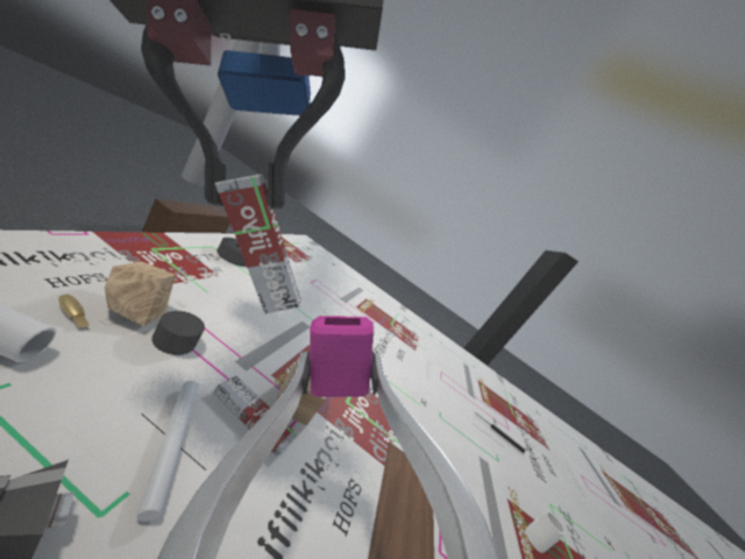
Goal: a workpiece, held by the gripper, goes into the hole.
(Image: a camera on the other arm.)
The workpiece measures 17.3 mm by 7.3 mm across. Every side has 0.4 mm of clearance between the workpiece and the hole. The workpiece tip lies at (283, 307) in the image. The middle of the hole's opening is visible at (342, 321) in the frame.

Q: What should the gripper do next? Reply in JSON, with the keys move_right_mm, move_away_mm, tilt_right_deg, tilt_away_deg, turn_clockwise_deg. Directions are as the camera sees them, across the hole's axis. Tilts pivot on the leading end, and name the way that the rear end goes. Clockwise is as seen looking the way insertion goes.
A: {"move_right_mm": 29.0, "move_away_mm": -8.2, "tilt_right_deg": 14, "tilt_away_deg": 3, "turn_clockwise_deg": 0}

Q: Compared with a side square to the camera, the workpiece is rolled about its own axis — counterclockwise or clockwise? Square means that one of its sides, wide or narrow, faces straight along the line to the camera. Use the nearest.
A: Clockwise
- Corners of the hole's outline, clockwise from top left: (325, 317), (360, 318), (361, 325), (323, 325)
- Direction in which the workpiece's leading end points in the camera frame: [0.16, 0.89, 0.43]
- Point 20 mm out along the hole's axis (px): (344, 284)
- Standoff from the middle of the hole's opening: 0.46 cm
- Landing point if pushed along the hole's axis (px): (283, 315)
